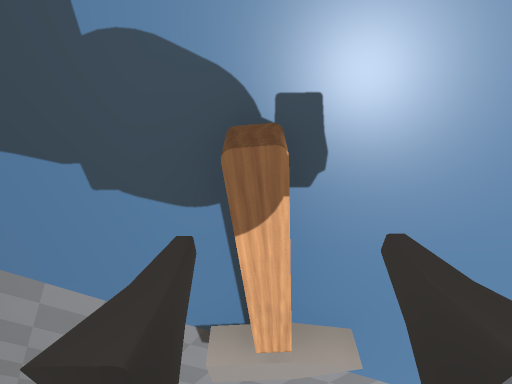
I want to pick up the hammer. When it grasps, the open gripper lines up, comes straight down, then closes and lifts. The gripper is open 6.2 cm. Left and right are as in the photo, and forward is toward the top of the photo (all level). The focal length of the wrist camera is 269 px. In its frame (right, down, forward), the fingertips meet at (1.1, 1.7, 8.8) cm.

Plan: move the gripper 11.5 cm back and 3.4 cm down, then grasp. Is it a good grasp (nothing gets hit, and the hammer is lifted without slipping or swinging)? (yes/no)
yes
